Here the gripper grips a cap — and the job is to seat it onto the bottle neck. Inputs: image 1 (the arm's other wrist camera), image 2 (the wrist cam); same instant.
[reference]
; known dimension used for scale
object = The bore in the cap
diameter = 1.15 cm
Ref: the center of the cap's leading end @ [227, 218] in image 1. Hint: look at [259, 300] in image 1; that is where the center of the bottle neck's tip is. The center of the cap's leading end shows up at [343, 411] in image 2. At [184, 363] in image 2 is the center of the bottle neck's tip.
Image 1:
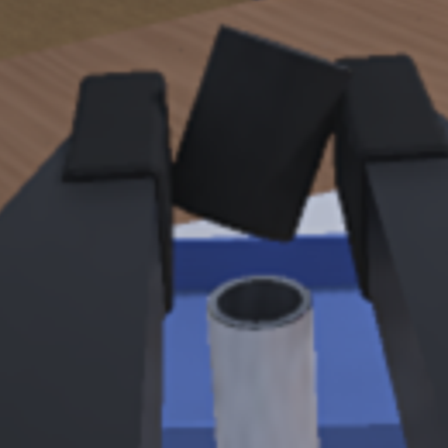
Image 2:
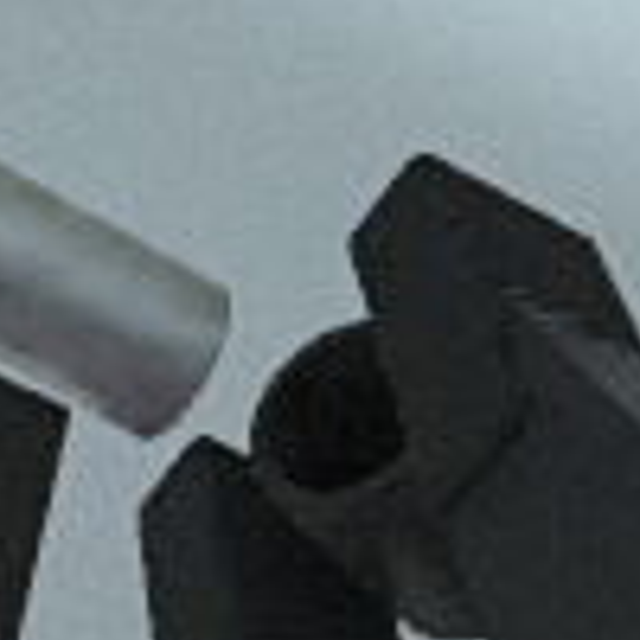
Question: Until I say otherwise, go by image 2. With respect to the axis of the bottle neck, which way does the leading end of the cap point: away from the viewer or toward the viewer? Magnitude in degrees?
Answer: toward, 26 degrees

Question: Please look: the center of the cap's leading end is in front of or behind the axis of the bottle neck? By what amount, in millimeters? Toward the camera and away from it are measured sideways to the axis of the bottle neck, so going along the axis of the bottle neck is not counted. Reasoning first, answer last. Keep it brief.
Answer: Image 2: leading end at [343, 411], bottle neck at [184, 363]
Image 1: leading end at [227, 218], bottle neck at [259, 300]
Let g be the gap along the axis, d the offset away from image 2's camera, and s the offset downward in image 2
s ≈ -2.2 mm
In image 2 it looks 10.2 mm out along the axis: 0.95 g - 0.31 d = 10.2
In image 1 it looks 8.4 mm out along the axis: 0.86 g + 0.45 d - 0.22 s = 8.4
Solving: g = 10.1 mm, d = -1.8 mm
=> in front, 1.8 mm

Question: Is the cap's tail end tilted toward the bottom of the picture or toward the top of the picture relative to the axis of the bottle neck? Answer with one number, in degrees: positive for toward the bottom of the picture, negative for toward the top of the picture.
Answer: 12

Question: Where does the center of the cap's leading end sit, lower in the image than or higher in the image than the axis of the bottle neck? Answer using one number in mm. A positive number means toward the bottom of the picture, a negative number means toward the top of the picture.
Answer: -2.2
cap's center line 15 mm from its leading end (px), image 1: [276, 77]
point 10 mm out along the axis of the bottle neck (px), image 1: [254, 215]
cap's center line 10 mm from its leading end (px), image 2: [416, 488]
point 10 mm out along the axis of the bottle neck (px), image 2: [316, 435]
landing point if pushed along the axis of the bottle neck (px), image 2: [208, 337]
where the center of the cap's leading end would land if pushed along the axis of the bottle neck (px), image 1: [233, 305]

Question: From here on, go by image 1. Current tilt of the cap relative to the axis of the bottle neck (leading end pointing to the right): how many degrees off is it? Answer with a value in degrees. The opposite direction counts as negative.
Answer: -22

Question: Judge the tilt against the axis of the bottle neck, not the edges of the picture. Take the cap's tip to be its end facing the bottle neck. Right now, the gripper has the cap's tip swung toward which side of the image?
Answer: Left

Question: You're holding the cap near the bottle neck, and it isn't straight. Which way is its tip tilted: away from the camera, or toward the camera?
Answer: toward

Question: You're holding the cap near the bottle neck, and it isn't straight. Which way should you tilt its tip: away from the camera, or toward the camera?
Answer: away
